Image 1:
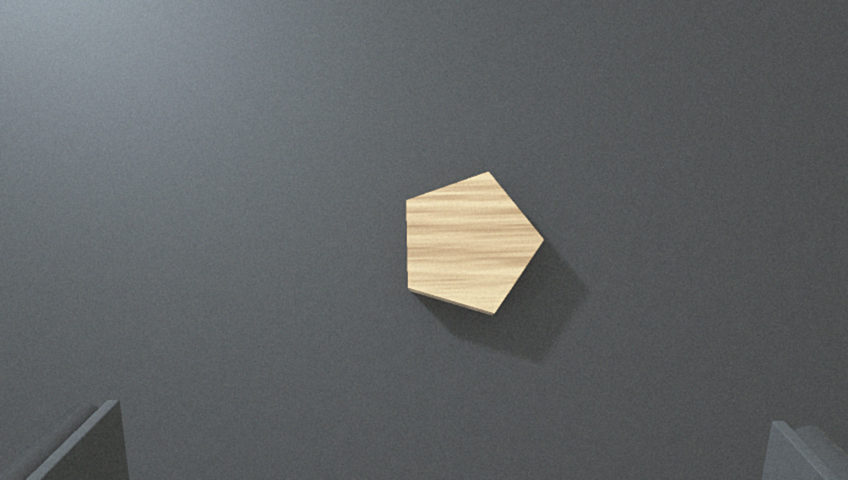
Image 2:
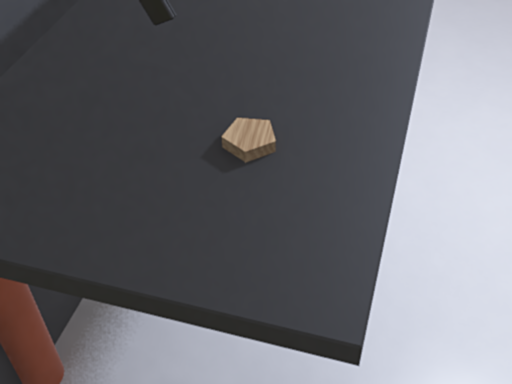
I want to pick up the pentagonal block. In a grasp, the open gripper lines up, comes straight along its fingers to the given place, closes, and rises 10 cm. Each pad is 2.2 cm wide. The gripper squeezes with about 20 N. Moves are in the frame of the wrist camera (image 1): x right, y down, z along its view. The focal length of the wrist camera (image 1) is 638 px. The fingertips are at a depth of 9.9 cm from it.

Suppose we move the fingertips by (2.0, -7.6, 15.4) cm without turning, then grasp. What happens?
The fingers miss it, and close on air.
